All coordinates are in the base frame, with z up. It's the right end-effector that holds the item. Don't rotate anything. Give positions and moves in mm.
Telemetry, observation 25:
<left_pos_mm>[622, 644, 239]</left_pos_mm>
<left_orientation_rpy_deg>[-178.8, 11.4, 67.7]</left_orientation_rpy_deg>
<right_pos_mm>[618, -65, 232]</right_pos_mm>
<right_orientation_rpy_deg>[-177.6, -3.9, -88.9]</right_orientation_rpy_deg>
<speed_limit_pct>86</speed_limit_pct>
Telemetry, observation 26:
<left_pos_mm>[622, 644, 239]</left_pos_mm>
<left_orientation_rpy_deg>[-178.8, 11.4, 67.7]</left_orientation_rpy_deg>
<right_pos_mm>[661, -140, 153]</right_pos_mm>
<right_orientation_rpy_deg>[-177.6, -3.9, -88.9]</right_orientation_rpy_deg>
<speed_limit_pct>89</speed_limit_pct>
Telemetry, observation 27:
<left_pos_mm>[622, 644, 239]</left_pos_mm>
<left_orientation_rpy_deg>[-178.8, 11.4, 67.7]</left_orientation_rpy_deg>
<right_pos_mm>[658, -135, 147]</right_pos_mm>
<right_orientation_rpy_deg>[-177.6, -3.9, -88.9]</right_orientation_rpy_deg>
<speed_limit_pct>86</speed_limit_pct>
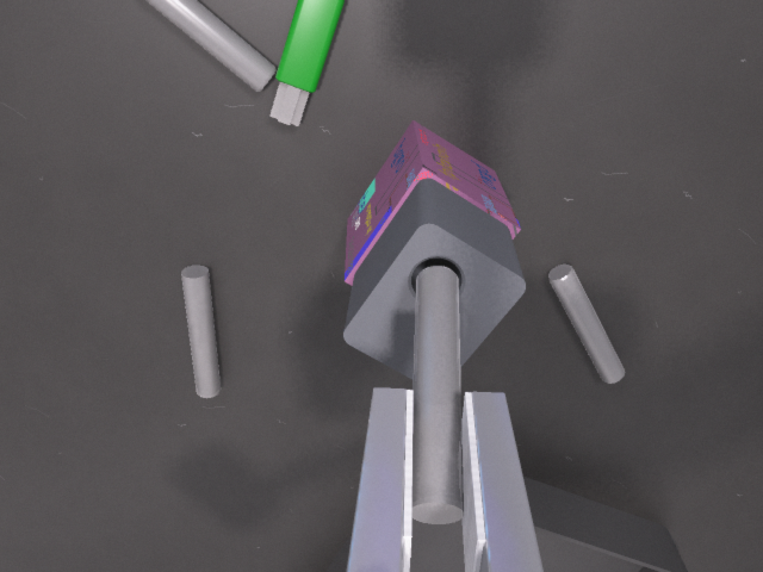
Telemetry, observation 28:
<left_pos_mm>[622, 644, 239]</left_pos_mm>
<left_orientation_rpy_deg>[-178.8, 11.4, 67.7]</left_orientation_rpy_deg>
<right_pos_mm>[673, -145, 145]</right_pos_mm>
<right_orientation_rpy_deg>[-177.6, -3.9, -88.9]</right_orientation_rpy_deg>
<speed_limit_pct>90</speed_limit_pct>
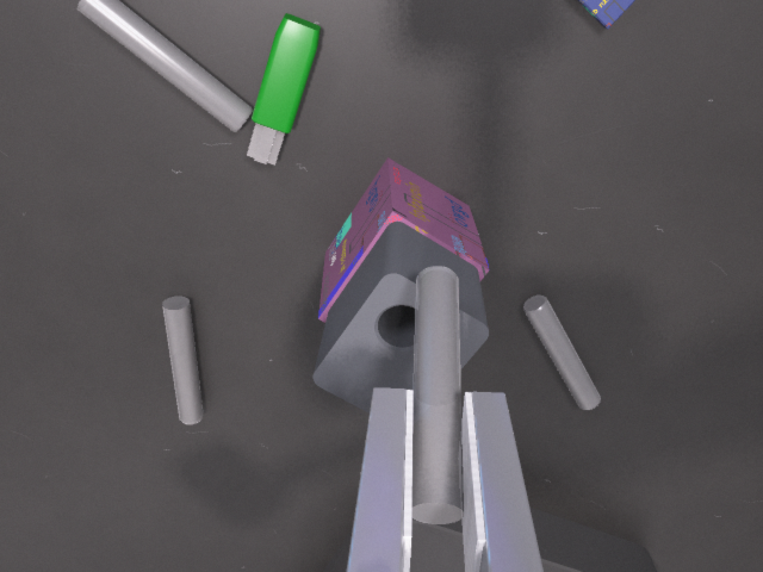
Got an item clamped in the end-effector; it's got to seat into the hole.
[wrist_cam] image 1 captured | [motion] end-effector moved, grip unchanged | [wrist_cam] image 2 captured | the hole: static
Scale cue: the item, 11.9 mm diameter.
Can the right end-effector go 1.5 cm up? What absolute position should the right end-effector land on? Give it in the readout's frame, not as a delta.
[673, -145, 160]

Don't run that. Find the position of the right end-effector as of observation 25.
[618, -65, 232]

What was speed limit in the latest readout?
90%
